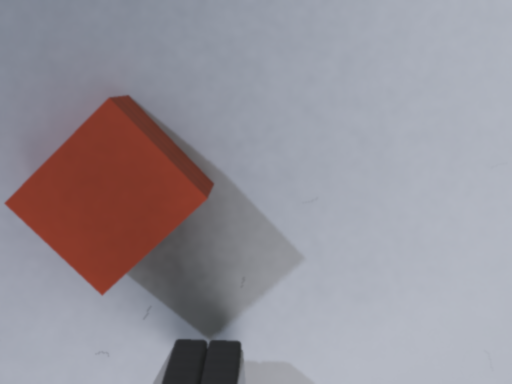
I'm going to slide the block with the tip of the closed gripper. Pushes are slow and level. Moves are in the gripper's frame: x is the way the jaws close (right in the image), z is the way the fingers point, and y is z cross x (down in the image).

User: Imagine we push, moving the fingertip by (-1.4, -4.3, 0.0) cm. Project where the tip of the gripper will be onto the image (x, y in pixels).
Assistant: (136, 158)

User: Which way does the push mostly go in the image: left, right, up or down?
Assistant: up

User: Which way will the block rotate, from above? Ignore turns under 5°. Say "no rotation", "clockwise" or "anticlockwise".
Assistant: anticlockwise
